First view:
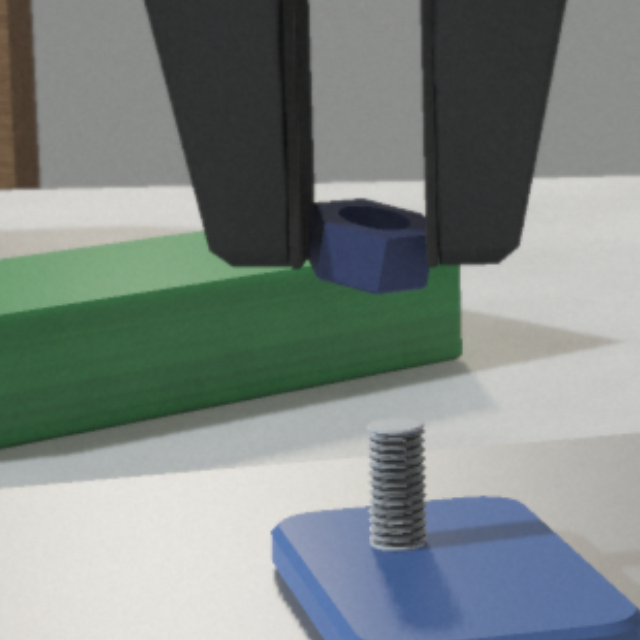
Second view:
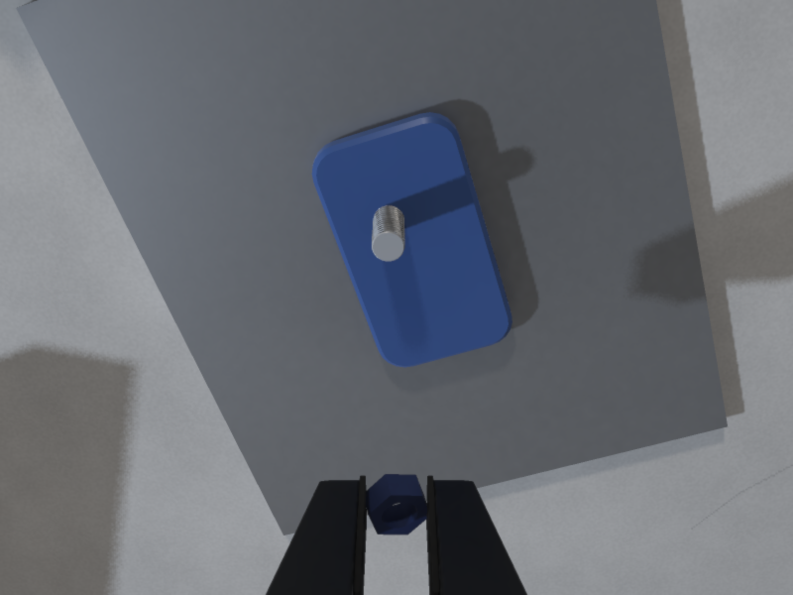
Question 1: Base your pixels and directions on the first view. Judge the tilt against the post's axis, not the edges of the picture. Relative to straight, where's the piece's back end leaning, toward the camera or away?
It's leaning toward the camera.
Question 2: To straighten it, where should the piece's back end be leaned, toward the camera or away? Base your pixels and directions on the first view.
It should be leaned away from the camera.
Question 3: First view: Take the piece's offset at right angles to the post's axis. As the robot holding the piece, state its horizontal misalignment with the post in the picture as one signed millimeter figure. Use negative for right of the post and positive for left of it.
+2.5 mm
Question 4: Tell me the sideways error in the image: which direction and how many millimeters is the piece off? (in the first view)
Left, 2.5 mm
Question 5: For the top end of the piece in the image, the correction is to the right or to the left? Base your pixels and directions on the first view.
left
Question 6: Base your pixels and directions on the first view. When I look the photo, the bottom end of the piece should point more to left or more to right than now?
right
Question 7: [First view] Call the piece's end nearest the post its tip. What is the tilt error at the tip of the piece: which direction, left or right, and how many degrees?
Left, 11°
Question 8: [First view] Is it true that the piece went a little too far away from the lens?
No
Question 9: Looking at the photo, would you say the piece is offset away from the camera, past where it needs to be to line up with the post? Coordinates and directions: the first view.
No
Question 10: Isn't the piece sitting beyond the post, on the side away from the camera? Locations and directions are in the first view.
No
